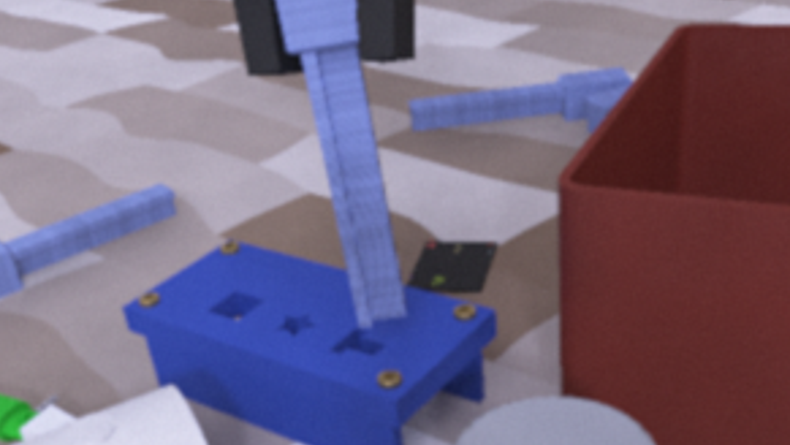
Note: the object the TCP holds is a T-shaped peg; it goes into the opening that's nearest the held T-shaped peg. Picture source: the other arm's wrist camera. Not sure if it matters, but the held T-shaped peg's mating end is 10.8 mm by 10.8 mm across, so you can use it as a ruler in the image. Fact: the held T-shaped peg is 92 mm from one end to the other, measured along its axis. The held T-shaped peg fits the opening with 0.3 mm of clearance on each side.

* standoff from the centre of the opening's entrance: 9.4 mm
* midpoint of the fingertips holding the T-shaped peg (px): x=331, y=67
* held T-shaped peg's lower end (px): x=383, y=313
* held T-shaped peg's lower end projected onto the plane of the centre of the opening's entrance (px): x=388, y=347
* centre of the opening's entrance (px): x=361, y=344
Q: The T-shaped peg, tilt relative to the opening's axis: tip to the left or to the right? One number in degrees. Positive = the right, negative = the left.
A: 3.4
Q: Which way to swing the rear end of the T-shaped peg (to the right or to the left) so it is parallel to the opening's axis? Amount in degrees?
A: right, 3.4°
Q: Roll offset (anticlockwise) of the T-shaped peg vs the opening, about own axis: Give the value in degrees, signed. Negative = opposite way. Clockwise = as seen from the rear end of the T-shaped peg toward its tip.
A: 34.1
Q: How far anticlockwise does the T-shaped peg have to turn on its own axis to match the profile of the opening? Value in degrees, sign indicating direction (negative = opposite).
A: -34.1
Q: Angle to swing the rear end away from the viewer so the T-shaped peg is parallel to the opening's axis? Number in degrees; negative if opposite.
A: -4.1
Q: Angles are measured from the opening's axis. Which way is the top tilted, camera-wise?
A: Away from the camera.
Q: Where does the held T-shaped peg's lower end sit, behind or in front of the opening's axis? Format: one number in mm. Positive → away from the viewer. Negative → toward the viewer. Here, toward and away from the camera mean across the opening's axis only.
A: -2.7
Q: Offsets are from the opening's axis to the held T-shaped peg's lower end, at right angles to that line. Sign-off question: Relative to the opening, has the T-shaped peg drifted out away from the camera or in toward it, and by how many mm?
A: In toward the camera, 2.7 mm
